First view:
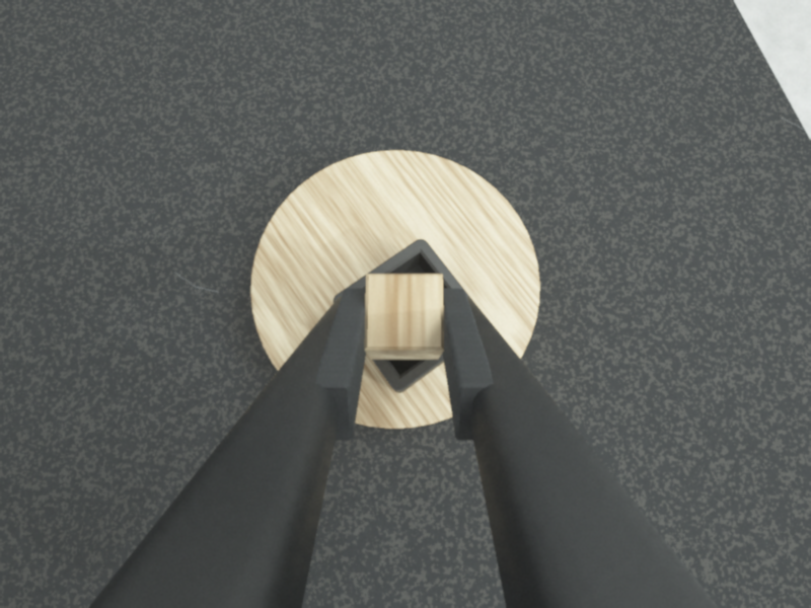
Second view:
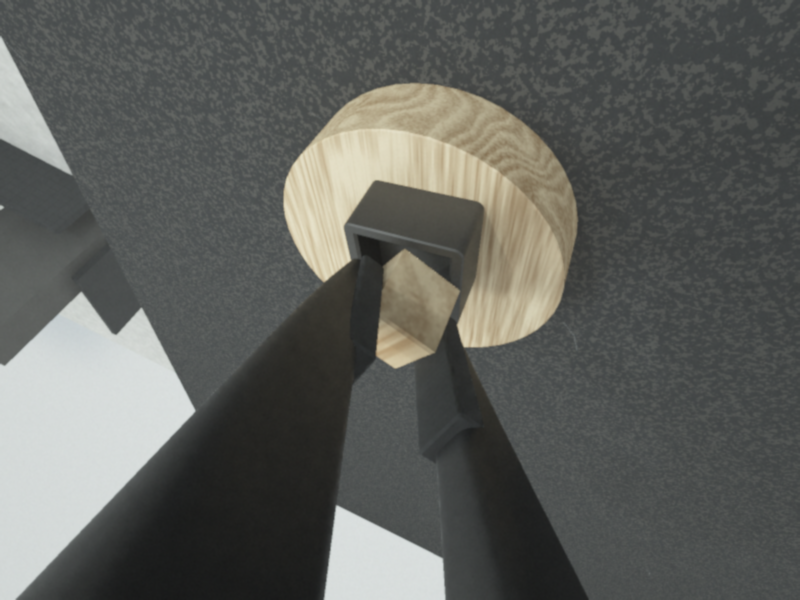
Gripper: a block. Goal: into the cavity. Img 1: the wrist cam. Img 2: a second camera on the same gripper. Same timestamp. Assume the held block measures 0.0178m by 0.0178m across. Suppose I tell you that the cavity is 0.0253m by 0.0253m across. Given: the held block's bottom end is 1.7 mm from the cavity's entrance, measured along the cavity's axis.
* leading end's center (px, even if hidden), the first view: x=404, y=326
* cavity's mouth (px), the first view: x=410, y=311
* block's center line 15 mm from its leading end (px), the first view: x=404, y=315
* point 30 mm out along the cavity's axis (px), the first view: x=412, y=280
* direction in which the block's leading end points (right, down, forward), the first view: [0.00, 0.23, 0.97]
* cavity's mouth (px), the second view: x=403, y=279
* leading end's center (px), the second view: x=414, y=281
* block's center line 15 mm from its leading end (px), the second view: x=393, y=326
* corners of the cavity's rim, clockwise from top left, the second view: x=355, y=235, x=449, y=259, x=446, y=318, x=367, y=294
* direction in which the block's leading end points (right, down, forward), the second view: [0.37, -0.76, 0.54]
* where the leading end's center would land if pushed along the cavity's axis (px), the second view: x=417, y=276
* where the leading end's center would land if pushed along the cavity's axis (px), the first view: x=404, y=327
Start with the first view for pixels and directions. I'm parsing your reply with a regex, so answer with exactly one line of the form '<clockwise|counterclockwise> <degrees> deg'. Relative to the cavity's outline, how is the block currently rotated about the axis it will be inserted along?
clockwise 36 deg
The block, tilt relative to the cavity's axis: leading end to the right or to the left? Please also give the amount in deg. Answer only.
0°
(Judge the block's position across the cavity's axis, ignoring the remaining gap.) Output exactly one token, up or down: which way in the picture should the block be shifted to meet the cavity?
up
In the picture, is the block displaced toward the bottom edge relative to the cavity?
Yes
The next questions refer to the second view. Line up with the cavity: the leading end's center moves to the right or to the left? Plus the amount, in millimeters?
3 mm left
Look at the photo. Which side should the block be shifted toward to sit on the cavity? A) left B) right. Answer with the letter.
A
